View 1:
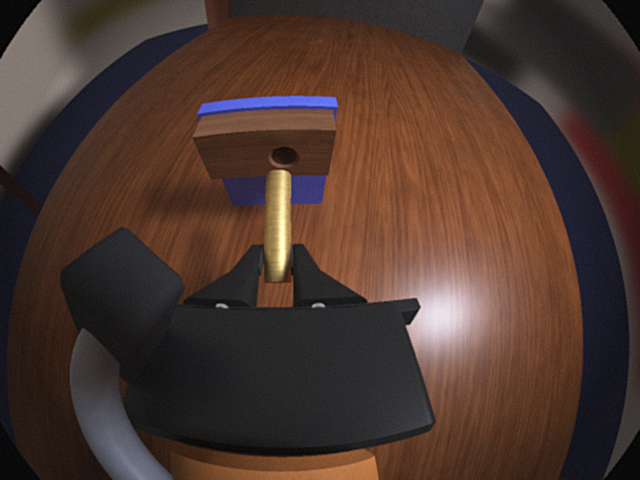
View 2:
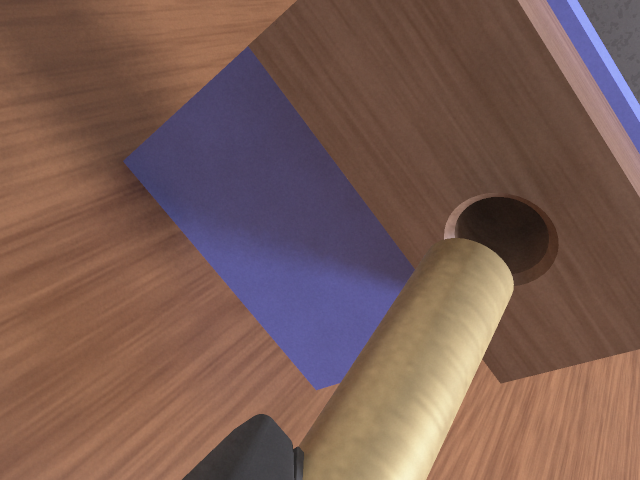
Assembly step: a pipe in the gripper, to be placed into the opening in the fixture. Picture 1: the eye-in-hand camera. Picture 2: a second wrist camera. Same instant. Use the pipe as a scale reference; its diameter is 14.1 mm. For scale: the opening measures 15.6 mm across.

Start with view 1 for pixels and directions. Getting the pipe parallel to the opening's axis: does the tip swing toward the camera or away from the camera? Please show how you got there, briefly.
If it were straight, the pipe would be seen about 50° from end-on
It's seen about 61° from end-on
Its back end leans 61 - 50 = 11° away from the camera, so its tip points toward the camera
Answer: Away

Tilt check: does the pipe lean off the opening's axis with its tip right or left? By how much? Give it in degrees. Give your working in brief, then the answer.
Tip at (278, 176)
50 mm back along its center line: (277, 264)
If it were straight, that would be at (275, 259)
The difference has a component of 1.6 px right
At about 2.04 px/mm, that's 1.6 / 2.04 = 0.8 mm
Its back end leans asin(0.8 / 50) = 1° that way, so its tip points left
Answer: 1° left

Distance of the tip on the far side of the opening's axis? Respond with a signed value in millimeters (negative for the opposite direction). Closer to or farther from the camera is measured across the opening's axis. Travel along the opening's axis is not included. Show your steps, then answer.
View 1: tip at (278, 176), opening at (284, 157)
View 2: tip at (467, 275), opening at (499, 241)
Let g be the gap along the axis, d the offset away from view 1's camera, and s the offset to the right in view 1
s ≈ -2.6 mm
In view 1 it looks 10.5 mm out along the axis: 0.71 g + 0.7 d + 0.01 s = 10.5
In view 2 it looks -3.3 mm across the axis (right is positive): -0.79 d + 0.61 s = -3.3
Solving: g = 12.7 mm, d = 2.2 mm
Answer: 2.2
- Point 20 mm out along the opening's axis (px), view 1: (282, 183)
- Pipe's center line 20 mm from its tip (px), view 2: (414, 369)
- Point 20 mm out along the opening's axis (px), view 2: (479, 314)
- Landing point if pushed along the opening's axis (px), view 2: (480, 233)
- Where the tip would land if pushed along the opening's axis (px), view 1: (279, 160)
